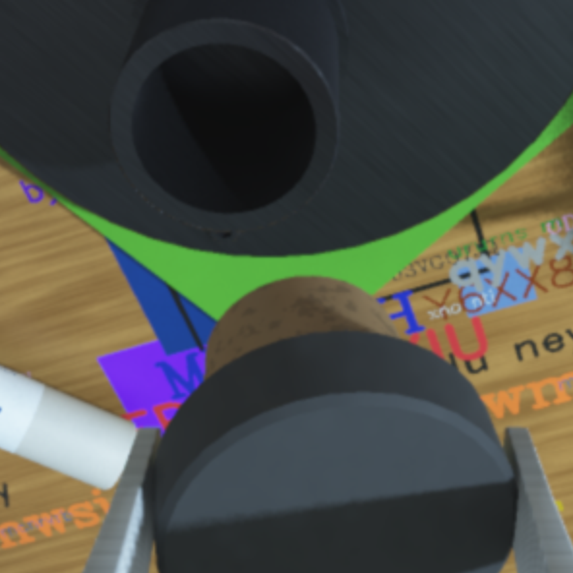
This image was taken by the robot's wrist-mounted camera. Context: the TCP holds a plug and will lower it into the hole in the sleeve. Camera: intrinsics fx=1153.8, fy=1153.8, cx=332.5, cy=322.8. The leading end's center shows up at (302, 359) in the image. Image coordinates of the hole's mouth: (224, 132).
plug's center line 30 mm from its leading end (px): (333, 503)
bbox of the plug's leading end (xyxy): [205, 275, 397, 435]
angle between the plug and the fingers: 9°
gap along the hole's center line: 0.044 m
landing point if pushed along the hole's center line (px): (307, 209)

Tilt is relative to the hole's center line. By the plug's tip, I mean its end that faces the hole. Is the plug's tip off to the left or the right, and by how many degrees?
The left, 8°

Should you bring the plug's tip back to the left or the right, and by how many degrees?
The right, 8°

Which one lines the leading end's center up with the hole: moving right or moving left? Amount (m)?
left, 0.015 m

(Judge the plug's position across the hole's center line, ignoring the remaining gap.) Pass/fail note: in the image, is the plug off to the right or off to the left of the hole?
Off to the right

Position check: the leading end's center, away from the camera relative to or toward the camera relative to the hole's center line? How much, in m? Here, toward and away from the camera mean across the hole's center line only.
away, 0.013 m
